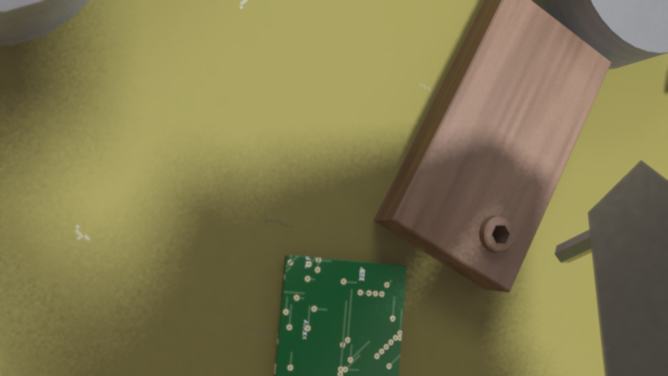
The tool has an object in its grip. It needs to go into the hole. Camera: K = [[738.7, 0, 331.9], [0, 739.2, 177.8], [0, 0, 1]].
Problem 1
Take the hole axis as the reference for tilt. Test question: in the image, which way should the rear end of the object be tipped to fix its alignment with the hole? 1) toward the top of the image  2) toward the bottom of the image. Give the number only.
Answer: 2
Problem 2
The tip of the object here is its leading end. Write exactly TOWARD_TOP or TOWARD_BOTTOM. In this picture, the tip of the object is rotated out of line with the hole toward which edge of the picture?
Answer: TOWARD_BOTTOM
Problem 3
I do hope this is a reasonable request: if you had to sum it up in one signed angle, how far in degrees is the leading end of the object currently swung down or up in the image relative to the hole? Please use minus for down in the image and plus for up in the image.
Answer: -18°
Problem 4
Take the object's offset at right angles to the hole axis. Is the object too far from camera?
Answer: Yes
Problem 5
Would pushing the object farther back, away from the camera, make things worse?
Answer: Yes
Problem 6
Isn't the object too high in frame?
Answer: No
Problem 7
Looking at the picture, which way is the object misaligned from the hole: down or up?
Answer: Down
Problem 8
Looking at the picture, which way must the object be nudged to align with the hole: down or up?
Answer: Up
